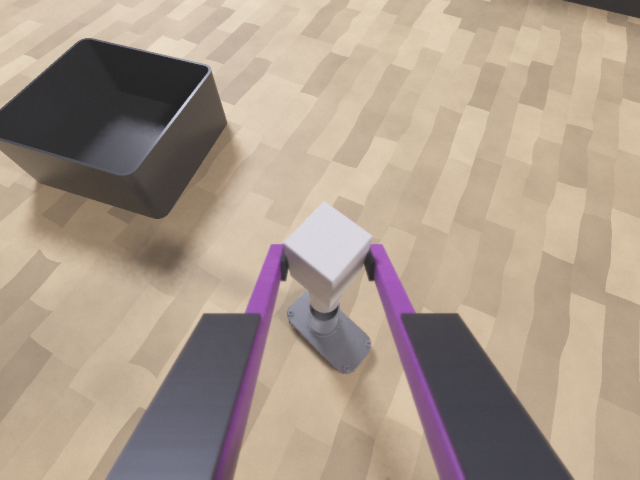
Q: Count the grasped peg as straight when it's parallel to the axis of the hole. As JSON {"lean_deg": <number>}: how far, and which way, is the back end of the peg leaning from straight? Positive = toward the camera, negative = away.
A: {"lean_deg": 3}

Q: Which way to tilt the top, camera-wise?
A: Away from the camera.
